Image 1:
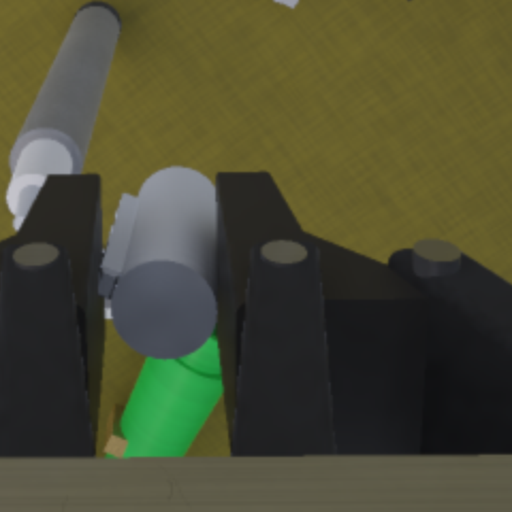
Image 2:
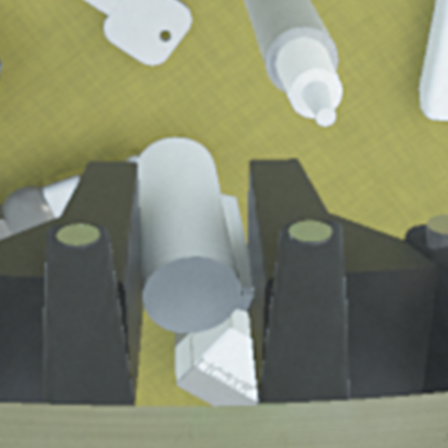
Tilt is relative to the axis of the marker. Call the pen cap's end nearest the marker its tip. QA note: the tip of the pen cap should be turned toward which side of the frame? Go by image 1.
Left

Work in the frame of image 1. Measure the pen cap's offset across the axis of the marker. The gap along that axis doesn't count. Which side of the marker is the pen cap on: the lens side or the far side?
the lens side

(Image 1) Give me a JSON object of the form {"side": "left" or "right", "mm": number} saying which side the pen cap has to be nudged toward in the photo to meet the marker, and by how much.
{"side": "left", "mm": 22.4}

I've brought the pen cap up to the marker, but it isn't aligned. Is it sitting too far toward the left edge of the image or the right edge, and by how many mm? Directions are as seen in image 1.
The right edge, 22.4 mm

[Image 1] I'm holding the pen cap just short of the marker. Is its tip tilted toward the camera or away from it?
Away from the camera.

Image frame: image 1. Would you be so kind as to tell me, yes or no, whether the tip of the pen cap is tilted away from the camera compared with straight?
Yes
